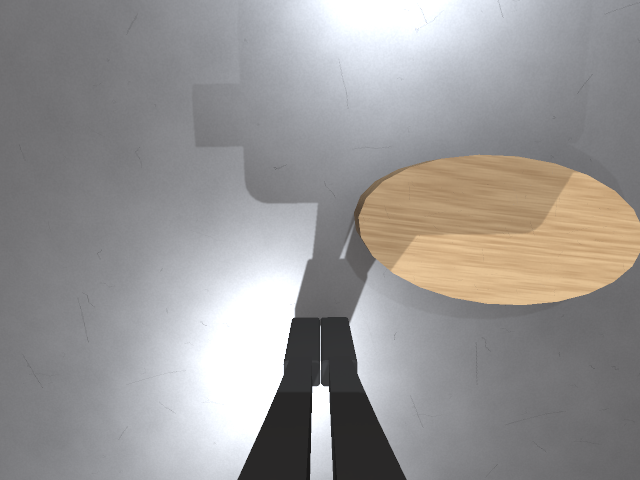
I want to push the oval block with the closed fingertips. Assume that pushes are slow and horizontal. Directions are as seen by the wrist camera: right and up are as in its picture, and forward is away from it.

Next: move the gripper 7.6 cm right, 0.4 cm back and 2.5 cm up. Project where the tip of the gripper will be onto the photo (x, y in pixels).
[511, 266]

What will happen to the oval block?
It slides, and turns counterclockwise by about 20° (seen from above).

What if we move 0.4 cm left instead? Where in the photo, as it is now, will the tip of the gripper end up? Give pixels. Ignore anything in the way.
[310, 327]
